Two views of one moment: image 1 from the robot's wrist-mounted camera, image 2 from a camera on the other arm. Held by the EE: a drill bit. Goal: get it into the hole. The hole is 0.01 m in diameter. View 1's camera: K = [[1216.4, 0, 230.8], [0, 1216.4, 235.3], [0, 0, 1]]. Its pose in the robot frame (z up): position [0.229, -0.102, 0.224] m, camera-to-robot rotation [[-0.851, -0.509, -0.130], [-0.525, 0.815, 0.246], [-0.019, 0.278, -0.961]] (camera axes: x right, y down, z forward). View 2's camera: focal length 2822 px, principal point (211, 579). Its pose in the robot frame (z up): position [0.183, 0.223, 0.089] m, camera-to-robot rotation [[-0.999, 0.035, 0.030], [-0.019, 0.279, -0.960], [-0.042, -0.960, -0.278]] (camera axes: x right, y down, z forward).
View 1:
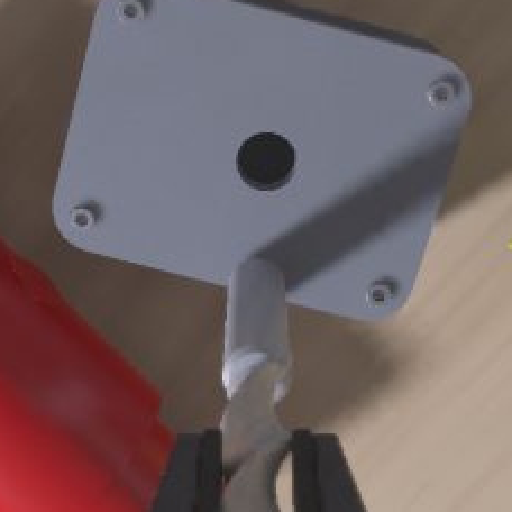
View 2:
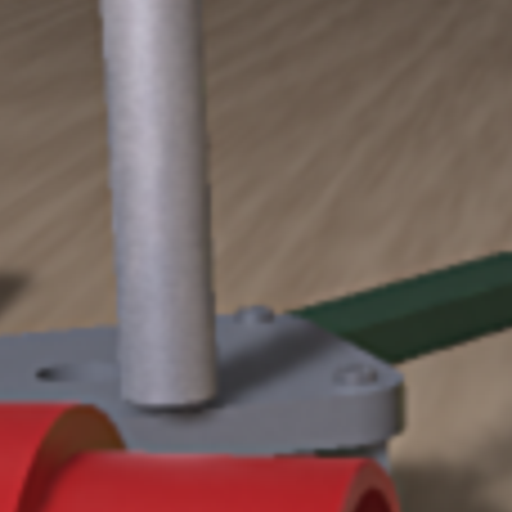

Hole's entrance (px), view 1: (266, 161)
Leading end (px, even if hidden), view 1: (256, 283)
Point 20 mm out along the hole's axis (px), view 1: (267, 191)
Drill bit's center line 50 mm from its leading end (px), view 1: (257, 405)
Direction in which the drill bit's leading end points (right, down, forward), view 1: [0.02, -0.28, 0.96]
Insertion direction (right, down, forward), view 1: [0.02, -0.28, 0.96]
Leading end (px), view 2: (170, 403)
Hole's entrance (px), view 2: (83, 372)
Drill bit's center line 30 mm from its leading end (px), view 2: (156, 94)
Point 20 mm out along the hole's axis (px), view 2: (73, 180)
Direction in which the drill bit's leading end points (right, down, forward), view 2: [0.04, 0.96, 0.28]
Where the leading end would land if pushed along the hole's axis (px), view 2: (171, 408)
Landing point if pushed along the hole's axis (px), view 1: (256, 282)

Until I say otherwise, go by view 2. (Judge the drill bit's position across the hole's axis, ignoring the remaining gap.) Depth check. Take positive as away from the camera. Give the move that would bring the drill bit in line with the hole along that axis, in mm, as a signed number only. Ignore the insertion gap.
+19
